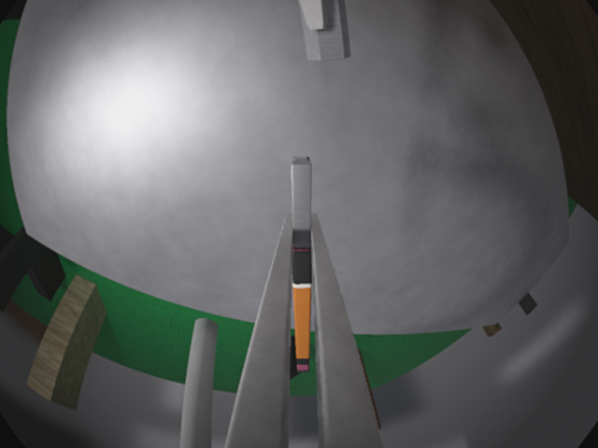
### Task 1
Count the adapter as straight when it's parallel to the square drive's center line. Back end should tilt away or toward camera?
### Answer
away
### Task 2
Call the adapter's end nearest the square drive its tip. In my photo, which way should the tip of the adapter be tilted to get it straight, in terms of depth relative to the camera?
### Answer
Toward the camera
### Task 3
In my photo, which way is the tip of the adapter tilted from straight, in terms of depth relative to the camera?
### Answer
Away from the camera
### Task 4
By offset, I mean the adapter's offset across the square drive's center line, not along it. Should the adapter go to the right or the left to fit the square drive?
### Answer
It should go to the left.
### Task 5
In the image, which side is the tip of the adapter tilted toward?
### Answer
Right
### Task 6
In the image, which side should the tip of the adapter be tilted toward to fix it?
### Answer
Left
